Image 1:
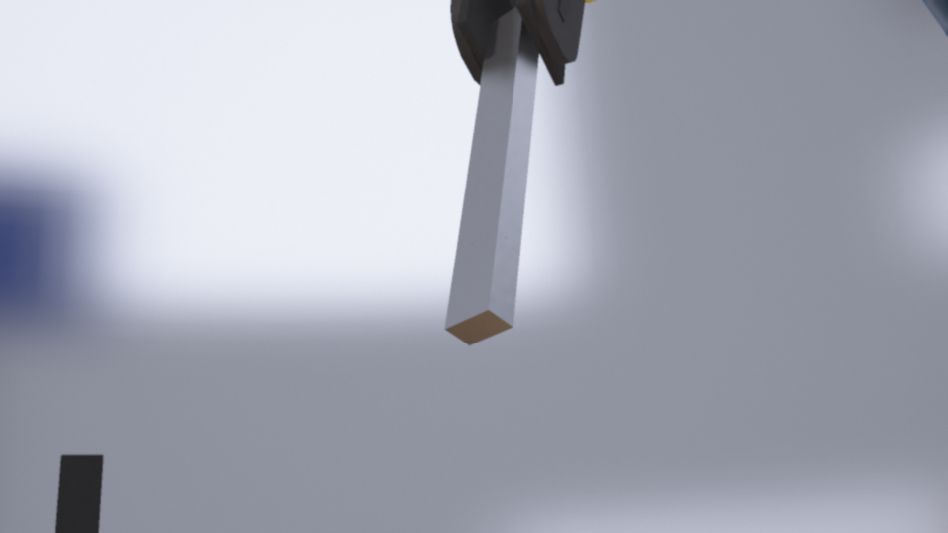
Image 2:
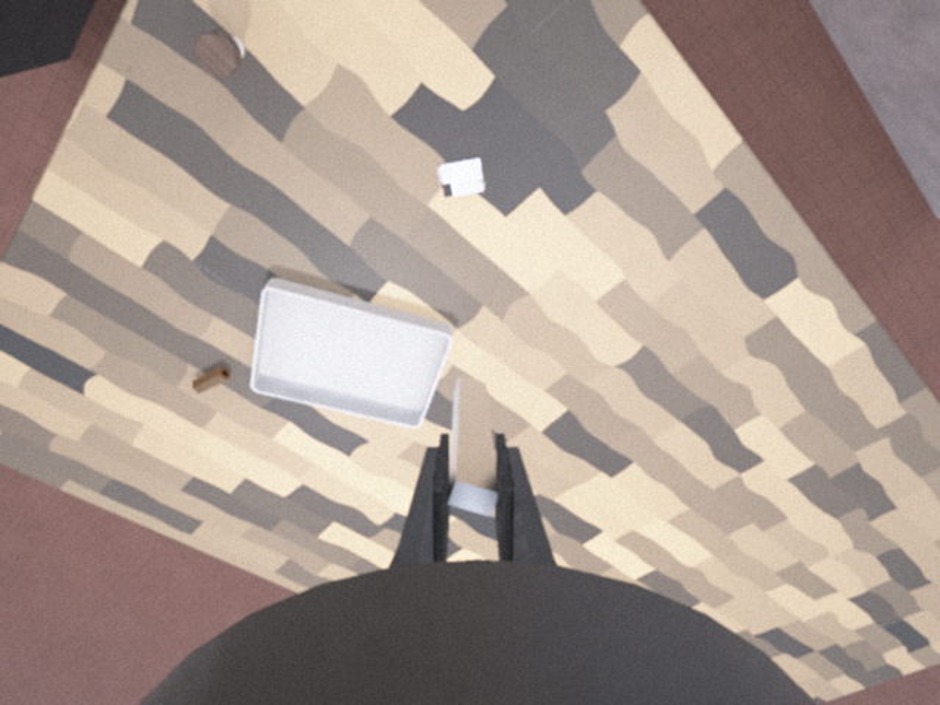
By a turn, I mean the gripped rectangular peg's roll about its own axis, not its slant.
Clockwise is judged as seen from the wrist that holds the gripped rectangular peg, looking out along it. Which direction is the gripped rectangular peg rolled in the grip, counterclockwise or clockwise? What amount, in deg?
18 degrees clockwise
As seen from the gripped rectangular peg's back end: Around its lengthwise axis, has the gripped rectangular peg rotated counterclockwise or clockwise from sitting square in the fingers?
Clockwise
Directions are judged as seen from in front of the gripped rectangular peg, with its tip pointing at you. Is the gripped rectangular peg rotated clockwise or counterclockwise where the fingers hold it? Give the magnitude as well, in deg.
18 degrees counterclockwise
